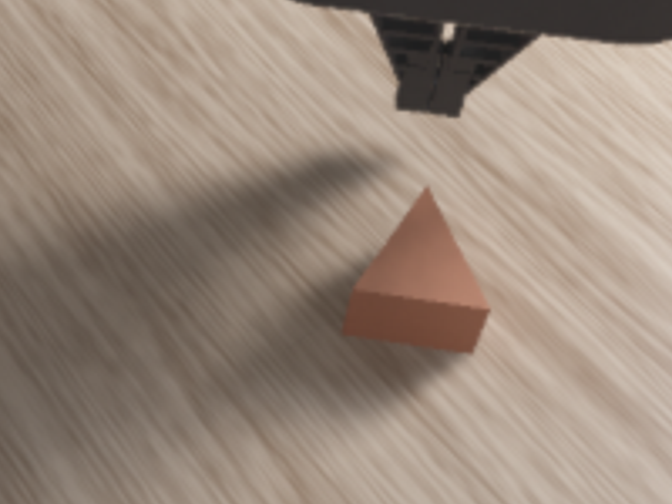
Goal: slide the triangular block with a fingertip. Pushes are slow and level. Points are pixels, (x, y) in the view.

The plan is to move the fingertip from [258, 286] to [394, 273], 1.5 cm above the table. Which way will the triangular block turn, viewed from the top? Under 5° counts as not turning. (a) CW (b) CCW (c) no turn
b
